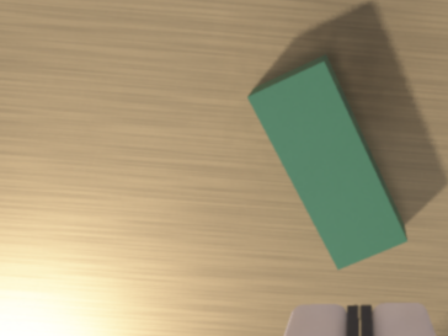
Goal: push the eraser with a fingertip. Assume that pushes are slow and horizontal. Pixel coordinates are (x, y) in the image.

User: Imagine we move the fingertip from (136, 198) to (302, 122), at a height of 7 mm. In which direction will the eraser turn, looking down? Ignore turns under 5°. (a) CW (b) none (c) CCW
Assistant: a

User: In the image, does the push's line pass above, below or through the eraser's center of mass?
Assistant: Above it

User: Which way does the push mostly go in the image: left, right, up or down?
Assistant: right
